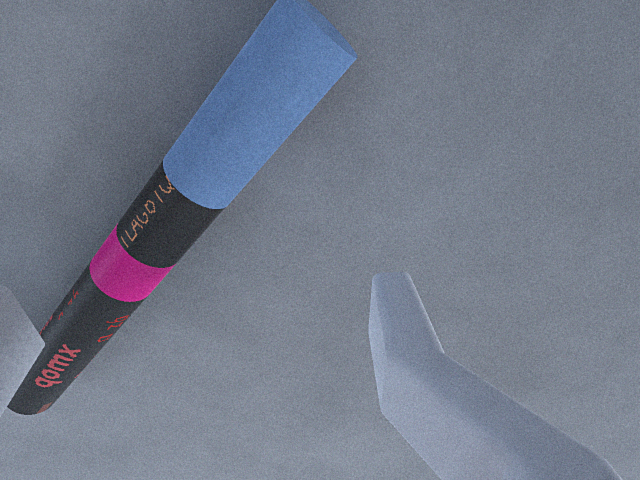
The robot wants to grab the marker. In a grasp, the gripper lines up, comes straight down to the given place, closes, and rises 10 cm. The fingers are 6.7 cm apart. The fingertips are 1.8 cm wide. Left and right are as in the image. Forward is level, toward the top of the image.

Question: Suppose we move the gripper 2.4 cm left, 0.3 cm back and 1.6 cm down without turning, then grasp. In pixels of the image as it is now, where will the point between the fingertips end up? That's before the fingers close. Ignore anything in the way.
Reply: (110, 271)

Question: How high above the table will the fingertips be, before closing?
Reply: 1.4 cm

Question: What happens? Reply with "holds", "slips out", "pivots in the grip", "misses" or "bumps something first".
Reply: slips out
